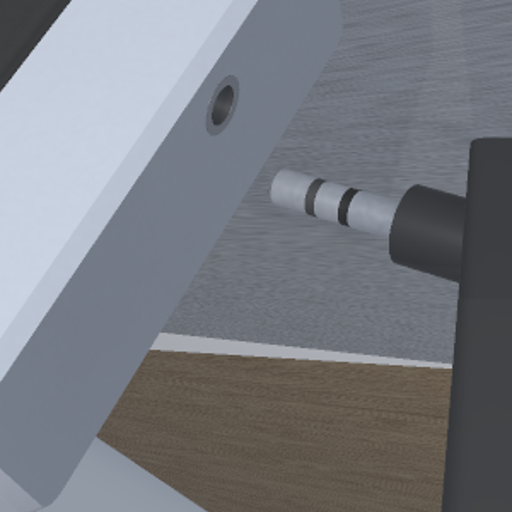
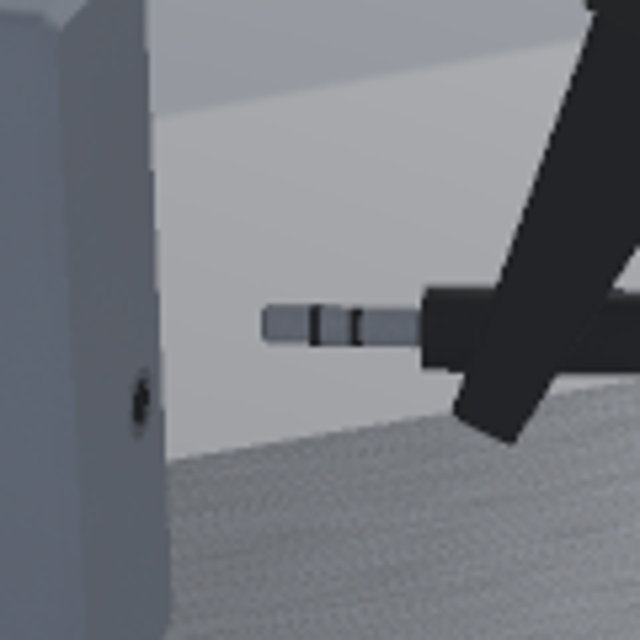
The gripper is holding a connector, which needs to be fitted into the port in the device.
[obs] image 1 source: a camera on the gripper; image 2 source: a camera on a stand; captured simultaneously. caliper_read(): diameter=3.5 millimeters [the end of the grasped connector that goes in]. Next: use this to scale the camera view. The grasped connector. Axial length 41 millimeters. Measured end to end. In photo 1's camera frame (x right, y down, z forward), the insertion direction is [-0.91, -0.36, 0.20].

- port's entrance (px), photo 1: (222, 105)
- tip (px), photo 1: (276, 185)
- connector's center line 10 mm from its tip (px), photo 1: (369, 212)
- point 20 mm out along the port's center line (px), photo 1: (402, 173)
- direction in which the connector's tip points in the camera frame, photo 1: [-0.90, -0.27, 0.35]
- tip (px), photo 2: (262, 323)
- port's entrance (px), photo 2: (140, 403)
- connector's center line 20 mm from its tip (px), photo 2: (494, 329)
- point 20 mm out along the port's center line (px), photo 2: (362, 426)
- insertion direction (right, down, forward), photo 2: [-0.95, -0.07, 0.31]
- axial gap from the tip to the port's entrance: 10.5 mm
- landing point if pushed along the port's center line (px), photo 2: (146, 312)
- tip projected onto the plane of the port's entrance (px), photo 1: (179, 147)
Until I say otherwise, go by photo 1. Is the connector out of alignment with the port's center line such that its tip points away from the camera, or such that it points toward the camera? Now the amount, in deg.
away, 9 degrees
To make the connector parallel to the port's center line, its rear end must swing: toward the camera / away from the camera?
away
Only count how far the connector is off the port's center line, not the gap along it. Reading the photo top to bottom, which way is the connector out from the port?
Toward the bottom
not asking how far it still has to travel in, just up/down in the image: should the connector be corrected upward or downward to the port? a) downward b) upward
b
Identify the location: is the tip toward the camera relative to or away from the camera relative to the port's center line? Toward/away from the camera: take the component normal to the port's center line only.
toward
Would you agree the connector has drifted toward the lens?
Yes
